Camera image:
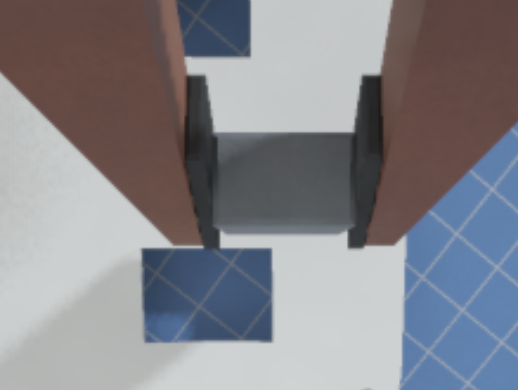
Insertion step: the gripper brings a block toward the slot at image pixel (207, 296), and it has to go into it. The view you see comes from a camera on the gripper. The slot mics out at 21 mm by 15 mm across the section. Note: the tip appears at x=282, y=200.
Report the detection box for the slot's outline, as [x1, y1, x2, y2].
[139, 248, 272, 343]
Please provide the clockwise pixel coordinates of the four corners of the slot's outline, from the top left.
x=139, y=248, x=272, y=248, x=272, y=343, x=143, y=343
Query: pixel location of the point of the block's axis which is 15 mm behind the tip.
x=283, y=190
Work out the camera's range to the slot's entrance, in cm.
13.2 cm
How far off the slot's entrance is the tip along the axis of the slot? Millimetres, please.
Can't tell exactly from nearly end-on: probably 4 to 18 mm. A side view would help.
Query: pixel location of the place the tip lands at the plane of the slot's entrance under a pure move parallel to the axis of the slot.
x=281, y=204
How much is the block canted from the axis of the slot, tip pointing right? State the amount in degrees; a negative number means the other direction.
0
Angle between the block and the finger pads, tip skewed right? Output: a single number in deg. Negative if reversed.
-1
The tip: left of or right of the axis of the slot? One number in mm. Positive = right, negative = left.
+12.0
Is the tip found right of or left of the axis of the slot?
Right
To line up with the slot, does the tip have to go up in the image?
No
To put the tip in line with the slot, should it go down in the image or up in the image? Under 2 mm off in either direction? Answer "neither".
Down
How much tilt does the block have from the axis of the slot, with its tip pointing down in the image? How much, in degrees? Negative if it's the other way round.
+1
